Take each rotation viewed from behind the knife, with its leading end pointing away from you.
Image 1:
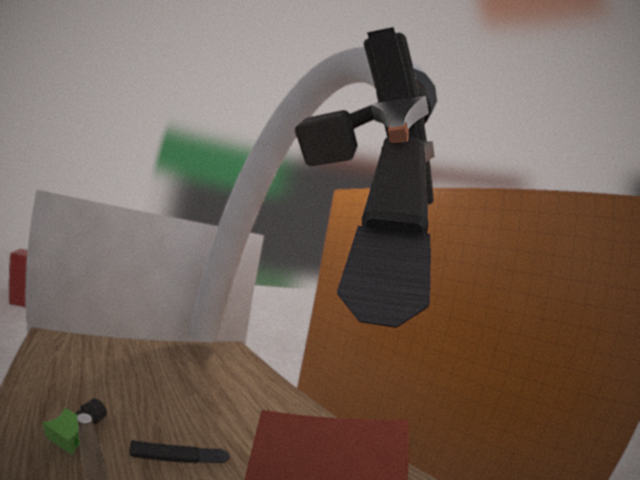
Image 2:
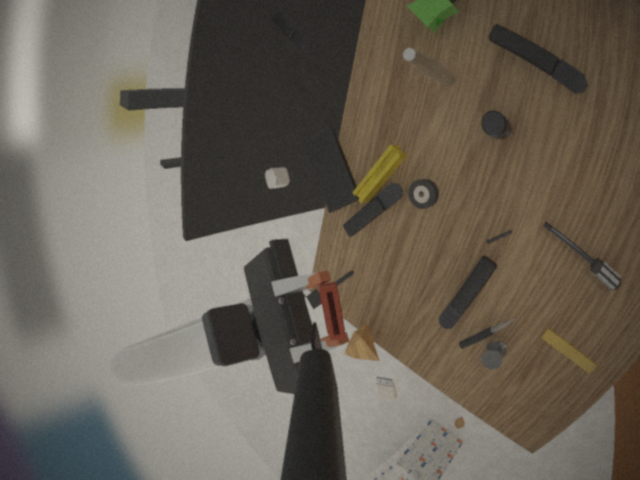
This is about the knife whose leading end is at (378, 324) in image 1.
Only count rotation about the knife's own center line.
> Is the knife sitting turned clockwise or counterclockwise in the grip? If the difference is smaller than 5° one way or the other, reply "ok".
Counterclockwise
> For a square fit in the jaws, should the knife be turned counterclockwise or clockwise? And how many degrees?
12° clockwise
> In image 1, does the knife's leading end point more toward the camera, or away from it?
Toward
